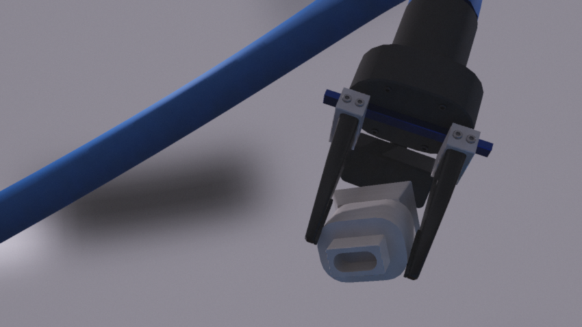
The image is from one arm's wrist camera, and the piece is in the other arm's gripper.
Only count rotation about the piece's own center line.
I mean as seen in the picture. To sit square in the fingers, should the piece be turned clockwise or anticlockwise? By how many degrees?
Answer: 29° clockwise
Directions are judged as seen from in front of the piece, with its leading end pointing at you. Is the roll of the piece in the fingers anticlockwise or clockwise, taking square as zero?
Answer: Anticlockwise
